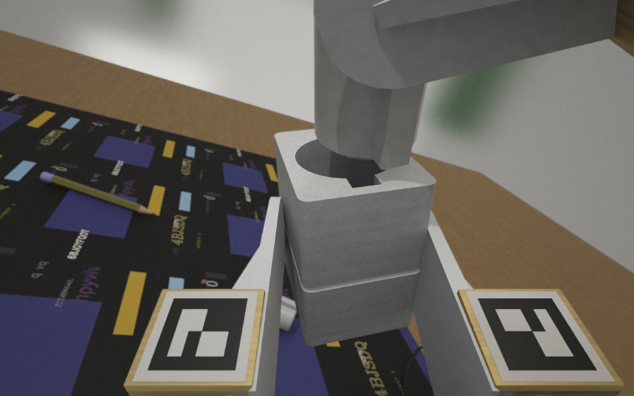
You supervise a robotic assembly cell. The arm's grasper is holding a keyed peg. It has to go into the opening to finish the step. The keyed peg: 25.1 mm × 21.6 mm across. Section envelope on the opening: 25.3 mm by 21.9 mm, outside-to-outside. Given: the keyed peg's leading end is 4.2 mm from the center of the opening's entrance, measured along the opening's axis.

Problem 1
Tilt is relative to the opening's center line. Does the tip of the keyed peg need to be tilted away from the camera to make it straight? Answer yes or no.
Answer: no
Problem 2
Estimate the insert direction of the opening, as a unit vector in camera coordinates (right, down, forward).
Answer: [0.02, 0.85, 0.53]
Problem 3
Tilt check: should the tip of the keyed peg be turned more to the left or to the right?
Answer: right
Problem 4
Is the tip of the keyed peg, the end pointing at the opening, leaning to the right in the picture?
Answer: No
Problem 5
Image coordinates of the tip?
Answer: [364, 134]
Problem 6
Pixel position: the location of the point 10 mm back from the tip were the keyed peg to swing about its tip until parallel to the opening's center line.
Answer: [367, 88]
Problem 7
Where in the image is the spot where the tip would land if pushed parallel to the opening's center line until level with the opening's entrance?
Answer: [363, 152]
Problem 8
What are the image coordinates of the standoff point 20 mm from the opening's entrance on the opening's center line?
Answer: [347, 59]
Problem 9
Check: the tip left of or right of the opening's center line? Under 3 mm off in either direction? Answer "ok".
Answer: right
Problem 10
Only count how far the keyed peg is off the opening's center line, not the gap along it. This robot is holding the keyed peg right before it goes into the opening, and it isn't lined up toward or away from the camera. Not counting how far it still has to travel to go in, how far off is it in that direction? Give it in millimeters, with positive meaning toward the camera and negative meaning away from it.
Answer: -1.3 mm
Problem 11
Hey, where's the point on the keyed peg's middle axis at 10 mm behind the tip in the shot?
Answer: [368, 90]
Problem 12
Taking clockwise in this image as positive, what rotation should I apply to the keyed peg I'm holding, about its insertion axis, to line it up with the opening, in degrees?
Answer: +4°
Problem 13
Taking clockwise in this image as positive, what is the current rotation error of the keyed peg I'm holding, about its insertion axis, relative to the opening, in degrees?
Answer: -4°
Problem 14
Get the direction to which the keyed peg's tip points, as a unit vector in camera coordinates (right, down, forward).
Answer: [0.01, 0.76, 0.65]
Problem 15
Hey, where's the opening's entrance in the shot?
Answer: [344, 154]
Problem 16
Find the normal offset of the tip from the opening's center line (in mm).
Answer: 4.4 mm
